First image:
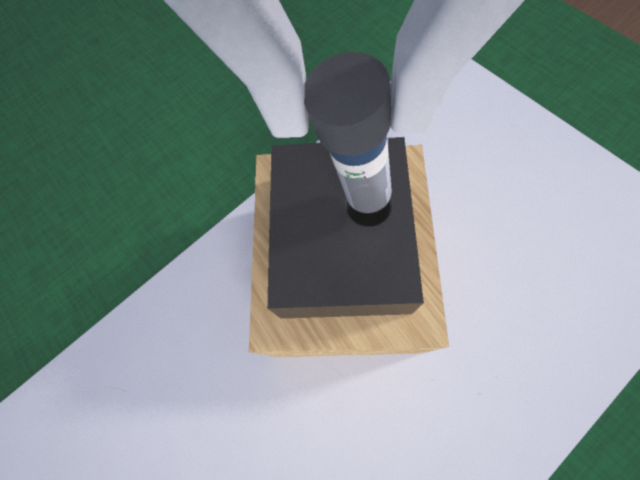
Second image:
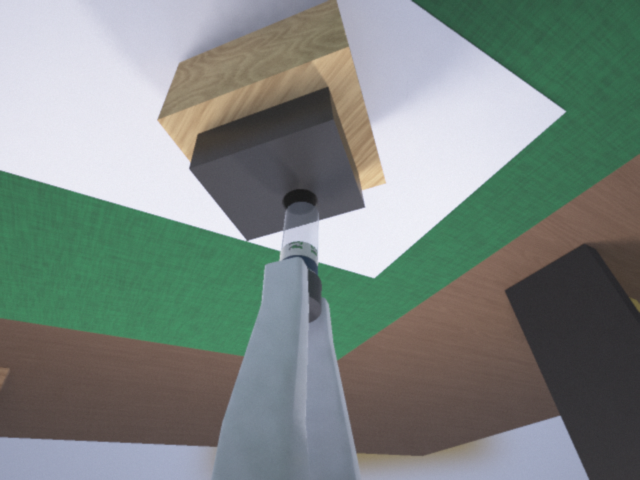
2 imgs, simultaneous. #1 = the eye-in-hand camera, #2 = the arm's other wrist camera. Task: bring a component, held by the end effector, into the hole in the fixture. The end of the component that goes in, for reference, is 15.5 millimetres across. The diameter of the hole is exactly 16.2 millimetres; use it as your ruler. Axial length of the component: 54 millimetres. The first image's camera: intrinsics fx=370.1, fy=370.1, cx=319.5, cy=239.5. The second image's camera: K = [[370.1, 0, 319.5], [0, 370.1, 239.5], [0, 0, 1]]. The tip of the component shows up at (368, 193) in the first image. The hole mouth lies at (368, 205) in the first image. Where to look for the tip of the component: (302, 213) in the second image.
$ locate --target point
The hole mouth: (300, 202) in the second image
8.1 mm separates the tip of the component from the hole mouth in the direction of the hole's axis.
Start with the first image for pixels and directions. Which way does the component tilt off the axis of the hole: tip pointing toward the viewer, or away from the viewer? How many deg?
away, 3.0°
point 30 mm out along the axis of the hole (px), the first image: (372, 161)
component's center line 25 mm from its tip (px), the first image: (360, 156)
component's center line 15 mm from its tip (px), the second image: (300, 235)
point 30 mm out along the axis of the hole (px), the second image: (302, 251)
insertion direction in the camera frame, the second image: [-0.06, -0.77, 0.64]
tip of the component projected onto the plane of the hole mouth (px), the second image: (301, 201)
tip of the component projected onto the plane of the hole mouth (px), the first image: (367, 203)
